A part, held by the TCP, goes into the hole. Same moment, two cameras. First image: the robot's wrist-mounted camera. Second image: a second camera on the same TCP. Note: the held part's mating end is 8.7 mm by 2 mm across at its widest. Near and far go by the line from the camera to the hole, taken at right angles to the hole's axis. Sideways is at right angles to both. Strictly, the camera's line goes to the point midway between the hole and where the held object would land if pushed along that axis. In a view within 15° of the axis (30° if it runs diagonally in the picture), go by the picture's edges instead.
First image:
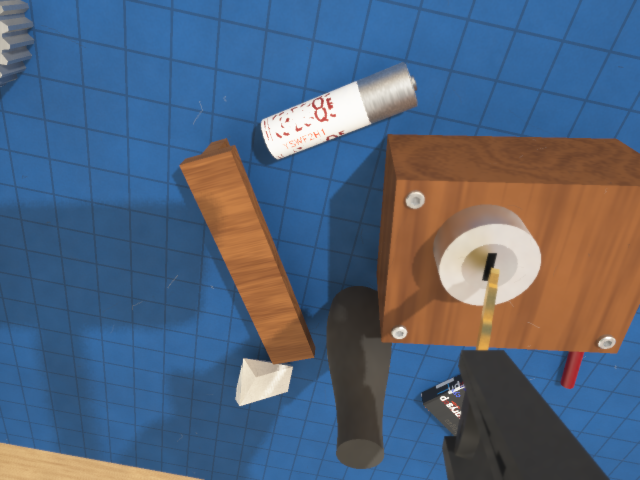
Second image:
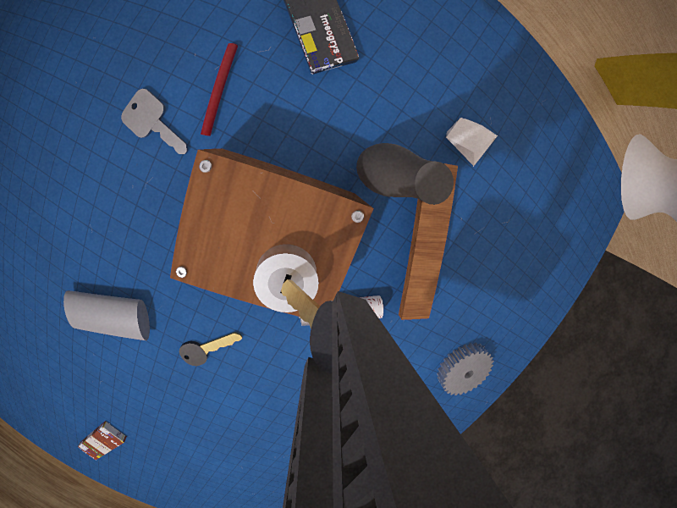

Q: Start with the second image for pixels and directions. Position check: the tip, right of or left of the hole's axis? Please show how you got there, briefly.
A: Tip at [284, 287], hole at [285, 284]
Gap along the axis ≈ 2.8 mm
Pushed straight in, it lands at [284, 284]
Its miss has a component of 1.5 px left
Scale that way ≈ 2.45 px/mm
Offset = 1.5 / 2.45 = 0.6 mm
Answer: Left

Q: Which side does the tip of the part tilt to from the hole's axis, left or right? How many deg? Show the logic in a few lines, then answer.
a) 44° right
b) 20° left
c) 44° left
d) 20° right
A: Tip at [284, 287]
30 mm back along its center line: [315, 320]
If it were straight, that would be at [282, 331]
The difference has a component of 33.0 px right
At about 3.21 px/mm, that's 33.0 / 3.21 = 10.3 mm
Its rear end leans asin(10.3 / 30) = 20° that way, so its tip points left
Answer: b

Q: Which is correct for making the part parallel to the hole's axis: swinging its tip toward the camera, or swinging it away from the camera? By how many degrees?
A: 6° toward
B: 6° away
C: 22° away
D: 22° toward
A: A
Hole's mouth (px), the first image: [489, 267]
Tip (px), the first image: [494, 272]
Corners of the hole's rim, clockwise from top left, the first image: [488, 252], [497, 253], [490, 280], [481, 280]
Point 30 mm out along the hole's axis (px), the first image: [524, 344]
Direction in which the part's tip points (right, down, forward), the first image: [0.37, -0.63, 0.68]
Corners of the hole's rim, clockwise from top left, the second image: [286, 273], [292, 275], [285, 294], [279, 292]
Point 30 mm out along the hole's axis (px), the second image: [284, 325]
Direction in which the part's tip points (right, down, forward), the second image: [-0.48, -0.25, 0.84]
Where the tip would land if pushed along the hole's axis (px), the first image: [491, 266]
